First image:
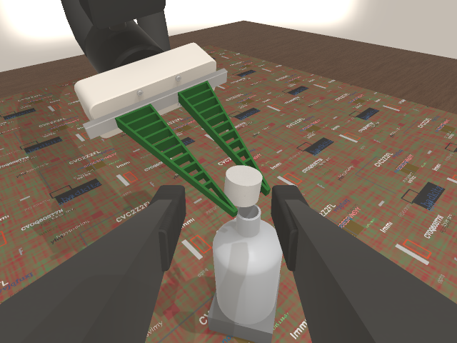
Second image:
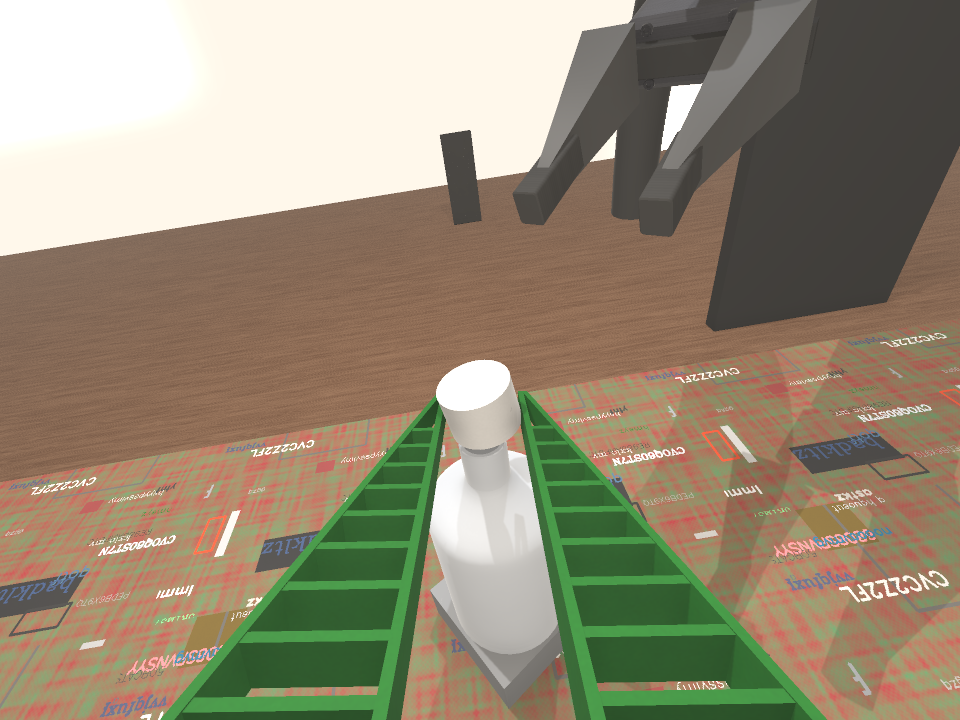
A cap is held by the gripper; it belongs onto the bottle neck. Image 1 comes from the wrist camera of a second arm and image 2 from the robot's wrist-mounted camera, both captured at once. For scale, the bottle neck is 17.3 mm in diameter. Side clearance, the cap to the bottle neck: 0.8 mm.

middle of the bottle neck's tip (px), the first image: [248, 211]
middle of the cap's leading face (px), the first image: [241, 196]
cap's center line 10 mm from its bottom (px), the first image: [242, 184]
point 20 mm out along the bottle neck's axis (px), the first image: [249, 189]
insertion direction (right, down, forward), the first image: [0.02, 0.79, 0.61]
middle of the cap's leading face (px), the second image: [486, 422]
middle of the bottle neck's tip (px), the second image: [482, 439]
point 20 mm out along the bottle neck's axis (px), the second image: [474, 397]
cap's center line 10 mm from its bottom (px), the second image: [478, 400]
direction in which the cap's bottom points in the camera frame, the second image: [0.26, 0.78, 0.56]
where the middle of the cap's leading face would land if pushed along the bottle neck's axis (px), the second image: [490, 448]
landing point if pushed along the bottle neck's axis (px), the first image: [240, 209]

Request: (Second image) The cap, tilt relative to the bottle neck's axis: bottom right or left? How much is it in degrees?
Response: 8 deg right

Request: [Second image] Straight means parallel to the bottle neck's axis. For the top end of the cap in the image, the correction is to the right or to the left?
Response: right

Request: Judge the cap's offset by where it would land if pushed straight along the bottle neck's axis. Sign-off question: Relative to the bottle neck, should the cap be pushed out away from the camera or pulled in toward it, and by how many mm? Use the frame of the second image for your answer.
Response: Out away from the camera, 5.0 mm

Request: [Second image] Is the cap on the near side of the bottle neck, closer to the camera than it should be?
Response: Yes

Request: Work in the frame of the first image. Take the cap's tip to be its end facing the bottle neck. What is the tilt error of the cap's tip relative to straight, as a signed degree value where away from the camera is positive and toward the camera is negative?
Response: -5°
